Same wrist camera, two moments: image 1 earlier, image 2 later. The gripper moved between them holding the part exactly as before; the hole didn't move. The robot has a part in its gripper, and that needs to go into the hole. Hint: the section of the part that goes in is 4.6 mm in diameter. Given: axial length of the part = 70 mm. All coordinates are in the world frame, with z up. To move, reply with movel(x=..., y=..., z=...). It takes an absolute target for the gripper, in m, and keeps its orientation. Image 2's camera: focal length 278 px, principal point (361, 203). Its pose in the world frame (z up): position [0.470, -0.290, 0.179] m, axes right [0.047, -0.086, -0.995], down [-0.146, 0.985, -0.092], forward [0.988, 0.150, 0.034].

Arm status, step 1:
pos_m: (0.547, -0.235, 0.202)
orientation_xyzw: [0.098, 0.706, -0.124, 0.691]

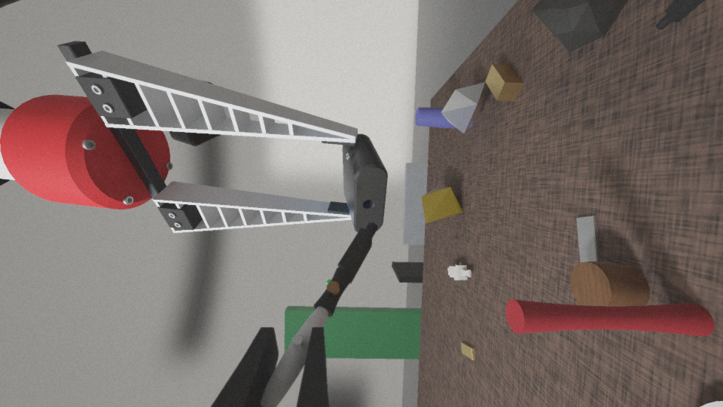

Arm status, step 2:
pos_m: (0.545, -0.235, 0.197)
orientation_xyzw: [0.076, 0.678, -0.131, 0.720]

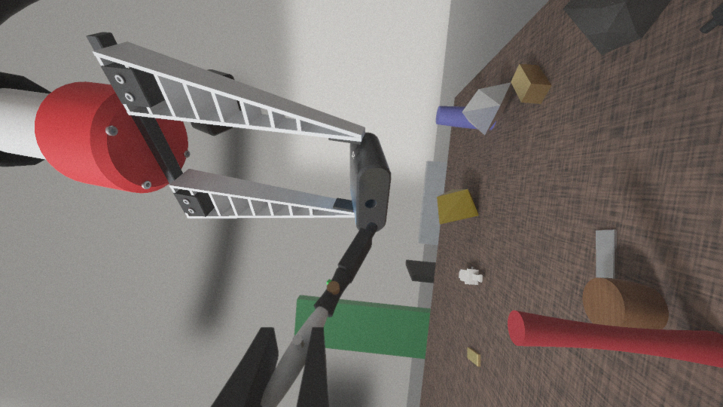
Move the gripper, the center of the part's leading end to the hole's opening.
movel(x=0.555, y=-0.243, z=0.199)

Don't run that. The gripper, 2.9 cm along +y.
movel(x=0.545, y=-0.206, z=0.197)
